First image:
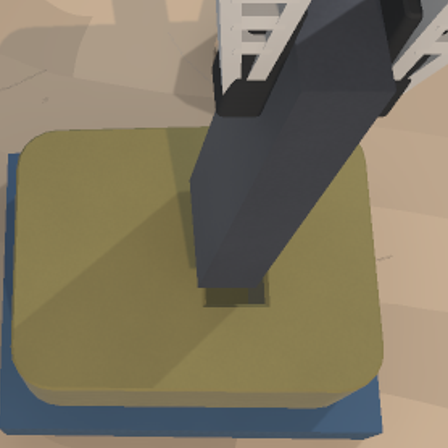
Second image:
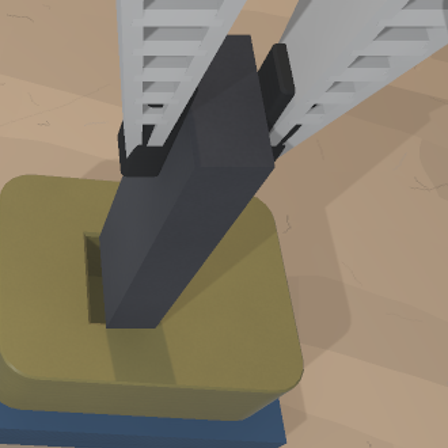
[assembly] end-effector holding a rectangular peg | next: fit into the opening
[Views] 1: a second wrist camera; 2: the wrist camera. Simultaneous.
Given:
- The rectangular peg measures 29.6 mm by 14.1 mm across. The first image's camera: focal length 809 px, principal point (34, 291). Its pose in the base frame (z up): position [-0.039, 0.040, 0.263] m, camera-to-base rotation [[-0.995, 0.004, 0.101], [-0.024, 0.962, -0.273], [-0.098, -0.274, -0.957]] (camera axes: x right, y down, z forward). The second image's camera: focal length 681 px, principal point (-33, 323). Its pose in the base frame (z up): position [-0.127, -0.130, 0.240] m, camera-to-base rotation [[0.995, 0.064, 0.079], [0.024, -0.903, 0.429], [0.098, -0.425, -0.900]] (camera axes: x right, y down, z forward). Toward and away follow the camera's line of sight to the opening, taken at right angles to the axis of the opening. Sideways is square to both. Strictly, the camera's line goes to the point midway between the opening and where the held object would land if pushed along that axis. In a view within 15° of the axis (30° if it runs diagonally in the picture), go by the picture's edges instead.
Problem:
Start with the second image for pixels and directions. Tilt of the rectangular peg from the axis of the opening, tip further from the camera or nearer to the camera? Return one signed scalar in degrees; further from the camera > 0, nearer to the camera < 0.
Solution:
7
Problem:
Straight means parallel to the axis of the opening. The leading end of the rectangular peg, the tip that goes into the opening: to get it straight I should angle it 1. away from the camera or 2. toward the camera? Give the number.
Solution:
2
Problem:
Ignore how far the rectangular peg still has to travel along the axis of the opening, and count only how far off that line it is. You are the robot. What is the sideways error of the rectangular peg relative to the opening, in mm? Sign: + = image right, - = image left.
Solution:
+4.0 mm
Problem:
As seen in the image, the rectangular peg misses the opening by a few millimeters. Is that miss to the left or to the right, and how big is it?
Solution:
To the right, 4.0 mm
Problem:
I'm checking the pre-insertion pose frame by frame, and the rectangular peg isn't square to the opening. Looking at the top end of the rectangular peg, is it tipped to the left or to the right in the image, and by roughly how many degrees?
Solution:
To the left, about 2°
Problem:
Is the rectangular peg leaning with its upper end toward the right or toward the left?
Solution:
Its upper end is leaning toward the left.
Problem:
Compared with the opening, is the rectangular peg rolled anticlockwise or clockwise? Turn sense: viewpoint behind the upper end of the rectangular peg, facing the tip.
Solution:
Anticlockwise
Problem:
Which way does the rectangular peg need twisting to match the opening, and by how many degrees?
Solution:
Clockwise, 2°
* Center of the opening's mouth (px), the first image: (233, 246)
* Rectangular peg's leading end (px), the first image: (221, 232)
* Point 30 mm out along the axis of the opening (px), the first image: (252, 200)
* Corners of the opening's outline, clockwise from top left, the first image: (202, 191), (259, 190), (265, 303), (206, 303)
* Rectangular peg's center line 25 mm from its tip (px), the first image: (246, 184)
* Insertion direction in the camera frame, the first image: [0.10, 0.27, 0.96]
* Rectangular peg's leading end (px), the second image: (126, 281)
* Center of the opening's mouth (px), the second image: (112, 278)
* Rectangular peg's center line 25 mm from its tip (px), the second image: (147, 242)
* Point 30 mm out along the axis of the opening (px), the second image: (145, 222)
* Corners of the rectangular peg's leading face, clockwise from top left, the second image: (99, 237), (145, 237), (155, 328), (106, 328)
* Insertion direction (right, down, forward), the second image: [-0.10, 0.43, 0.90]
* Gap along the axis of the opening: 2.9 mm
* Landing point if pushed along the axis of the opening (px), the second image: (123, 286)
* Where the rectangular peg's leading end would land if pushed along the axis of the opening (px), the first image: (220, 236)
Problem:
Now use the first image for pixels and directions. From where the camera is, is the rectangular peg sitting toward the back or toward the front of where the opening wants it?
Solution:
back
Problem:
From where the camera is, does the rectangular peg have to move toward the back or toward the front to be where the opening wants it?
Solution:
front
